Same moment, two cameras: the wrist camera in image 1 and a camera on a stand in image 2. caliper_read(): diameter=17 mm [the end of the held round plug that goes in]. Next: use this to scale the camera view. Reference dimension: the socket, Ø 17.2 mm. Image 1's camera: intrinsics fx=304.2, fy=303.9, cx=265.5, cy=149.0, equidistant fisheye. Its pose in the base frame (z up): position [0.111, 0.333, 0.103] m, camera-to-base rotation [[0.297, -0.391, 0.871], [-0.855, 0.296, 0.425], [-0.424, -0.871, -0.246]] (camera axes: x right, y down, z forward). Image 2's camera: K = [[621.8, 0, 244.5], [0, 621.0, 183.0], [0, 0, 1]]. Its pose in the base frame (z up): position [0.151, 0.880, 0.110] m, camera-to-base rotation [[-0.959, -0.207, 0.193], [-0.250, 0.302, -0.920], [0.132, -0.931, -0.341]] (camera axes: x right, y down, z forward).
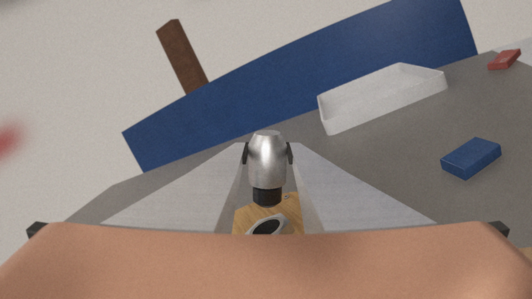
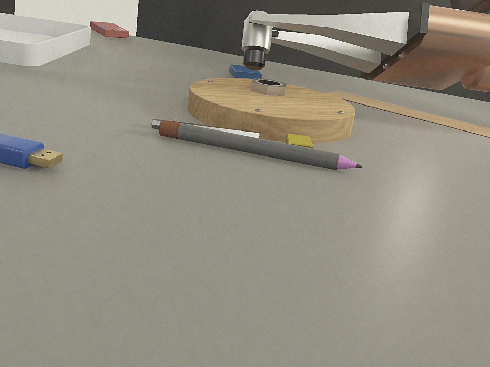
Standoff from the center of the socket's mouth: 9 mm
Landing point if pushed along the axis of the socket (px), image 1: (273, 214)
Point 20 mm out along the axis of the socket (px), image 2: (272, 56)
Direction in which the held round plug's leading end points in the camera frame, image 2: [-0.10, 0.99, -0.09]
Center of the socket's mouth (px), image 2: (269, 82)
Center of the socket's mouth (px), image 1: (266, 228)

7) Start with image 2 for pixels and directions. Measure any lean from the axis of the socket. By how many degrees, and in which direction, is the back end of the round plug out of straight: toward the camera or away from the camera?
25°, away from the camera

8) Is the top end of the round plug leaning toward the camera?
No
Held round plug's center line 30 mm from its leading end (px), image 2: (257, 29)

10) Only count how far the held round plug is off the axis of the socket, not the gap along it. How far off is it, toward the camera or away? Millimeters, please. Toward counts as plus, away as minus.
-3 mm

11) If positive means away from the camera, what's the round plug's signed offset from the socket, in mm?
+3 mm
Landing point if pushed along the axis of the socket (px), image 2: (252, 79)
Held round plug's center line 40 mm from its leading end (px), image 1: (267, 137)
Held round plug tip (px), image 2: (253, 68)
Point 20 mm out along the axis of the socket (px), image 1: (250, 199)
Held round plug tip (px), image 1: (267, 203)

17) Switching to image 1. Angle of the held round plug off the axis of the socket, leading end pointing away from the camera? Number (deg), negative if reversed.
7

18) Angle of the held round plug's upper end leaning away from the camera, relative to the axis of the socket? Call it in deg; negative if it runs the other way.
-7

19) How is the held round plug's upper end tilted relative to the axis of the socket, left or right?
Right
